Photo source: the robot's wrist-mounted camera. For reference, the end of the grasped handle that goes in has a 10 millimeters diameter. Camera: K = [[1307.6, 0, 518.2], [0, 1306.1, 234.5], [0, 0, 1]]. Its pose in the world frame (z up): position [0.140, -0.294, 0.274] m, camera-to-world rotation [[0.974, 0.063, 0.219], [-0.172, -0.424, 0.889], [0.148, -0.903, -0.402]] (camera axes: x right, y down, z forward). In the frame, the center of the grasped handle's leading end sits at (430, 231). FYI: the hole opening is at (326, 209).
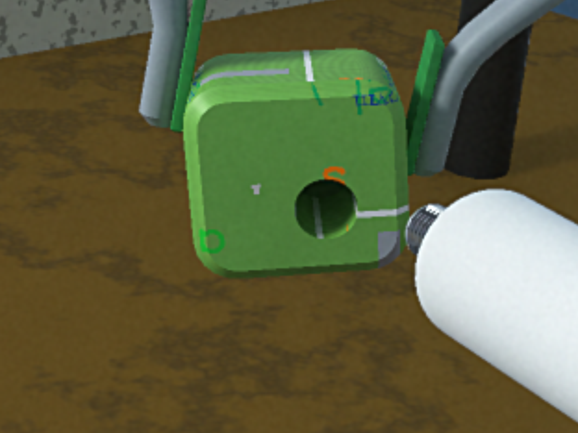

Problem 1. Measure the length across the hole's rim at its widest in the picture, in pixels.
64
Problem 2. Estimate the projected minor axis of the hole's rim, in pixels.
60
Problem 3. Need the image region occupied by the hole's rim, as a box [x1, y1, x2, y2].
[294, 179, 358, 238]
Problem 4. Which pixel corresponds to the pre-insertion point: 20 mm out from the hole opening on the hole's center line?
(331, 248)
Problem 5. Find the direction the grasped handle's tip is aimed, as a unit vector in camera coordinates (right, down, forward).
[-0.44, -0.23, 0.87]
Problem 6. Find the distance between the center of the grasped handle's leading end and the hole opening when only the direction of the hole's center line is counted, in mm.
13
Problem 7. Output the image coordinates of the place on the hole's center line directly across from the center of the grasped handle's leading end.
(329, 234)
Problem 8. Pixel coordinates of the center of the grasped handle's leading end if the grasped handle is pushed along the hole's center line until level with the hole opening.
(422, 206)
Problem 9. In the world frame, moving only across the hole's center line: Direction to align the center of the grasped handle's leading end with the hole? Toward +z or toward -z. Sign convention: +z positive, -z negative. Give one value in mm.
-2
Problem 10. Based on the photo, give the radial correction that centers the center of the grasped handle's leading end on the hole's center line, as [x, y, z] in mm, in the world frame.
[-16.8, -0.1, -1.7]
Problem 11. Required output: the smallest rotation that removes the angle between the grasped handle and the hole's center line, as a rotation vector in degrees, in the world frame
[7, -1, -15]
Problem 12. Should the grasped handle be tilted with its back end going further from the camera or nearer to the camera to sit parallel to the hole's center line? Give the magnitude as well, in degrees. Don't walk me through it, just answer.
1° further
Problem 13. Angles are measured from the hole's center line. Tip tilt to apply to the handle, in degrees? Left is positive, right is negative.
-16°
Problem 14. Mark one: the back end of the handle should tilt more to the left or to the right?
left
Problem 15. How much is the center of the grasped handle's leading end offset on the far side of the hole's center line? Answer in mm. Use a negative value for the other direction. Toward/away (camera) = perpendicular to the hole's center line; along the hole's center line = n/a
4
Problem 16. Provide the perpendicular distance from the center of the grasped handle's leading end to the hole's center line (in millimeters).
17
